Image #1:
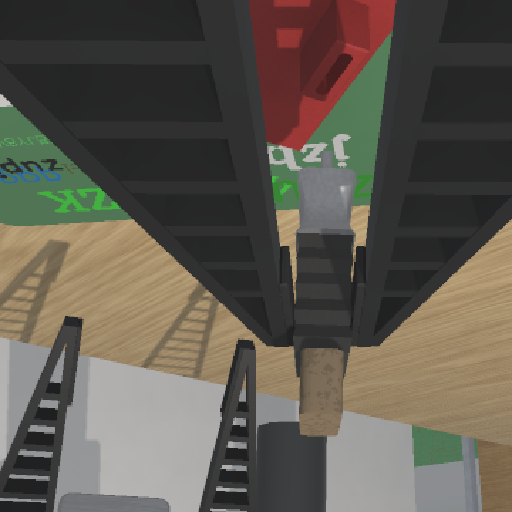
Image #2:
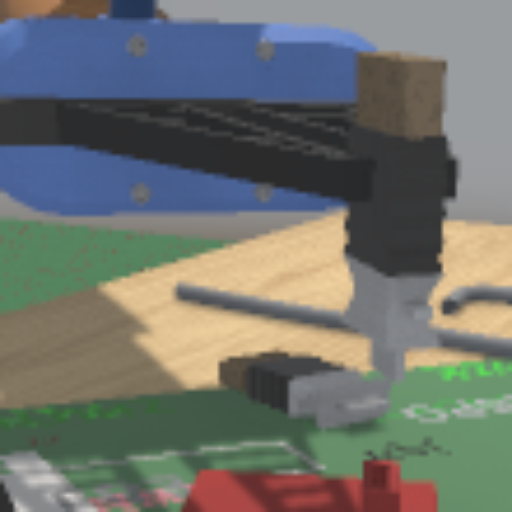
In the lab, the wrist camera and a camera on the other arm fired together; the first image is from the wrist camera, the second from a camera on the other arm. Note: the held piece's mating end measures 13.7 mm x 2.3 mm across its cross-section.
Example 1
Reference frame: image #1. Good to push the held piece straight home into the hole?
Not yet. Turn the held piece 24 degrees clockwise, as seen from its tail end. Shift the held piece 0.0016 m right and 0.0029 m towards the camera. Then push it straight in.
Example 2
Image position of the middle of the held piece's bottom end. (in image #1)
[326, 167]
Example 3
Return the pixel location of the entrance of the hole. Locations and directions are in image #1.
[333, 75]
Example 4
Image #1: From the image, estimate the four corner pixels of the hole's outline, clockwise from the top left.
[341, 52], [354, 56], [325, 96], [313, 92]
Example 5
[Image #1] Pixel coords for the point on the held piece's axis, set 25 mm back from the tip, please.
[323, 275]
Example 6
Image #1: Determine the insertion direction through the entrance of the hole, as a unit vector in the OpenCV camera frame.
[-0.01, -0.95, 0.32]
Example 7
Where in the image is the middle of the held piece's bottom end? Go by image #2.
[386, 373]
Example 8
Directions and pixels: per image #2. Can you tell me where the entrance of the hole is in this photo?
[381, 474]
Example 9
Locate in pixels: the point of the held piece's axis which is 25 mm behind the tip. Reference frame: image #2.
[392, 239]
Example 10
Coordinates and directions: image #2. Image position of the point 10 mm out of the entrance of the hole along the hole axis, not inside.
[384, 426]
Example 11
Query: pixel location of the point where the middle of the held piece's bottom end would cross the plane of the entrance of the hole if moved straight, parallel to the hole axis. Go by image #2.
[380, 480]
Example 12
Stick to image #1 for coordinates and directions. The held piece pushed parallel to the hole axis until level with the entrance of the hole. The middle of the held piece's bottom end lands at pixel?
[326, 83]
